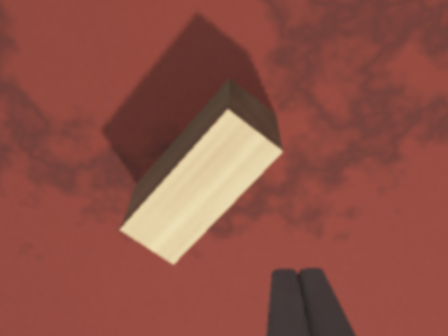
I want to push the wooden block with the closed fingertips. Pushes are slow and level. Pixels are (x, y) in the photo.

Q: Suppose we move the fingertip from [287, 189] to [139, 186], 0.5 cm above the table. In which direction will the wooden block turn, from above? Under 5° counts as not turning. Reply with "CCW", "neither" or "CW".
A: CW
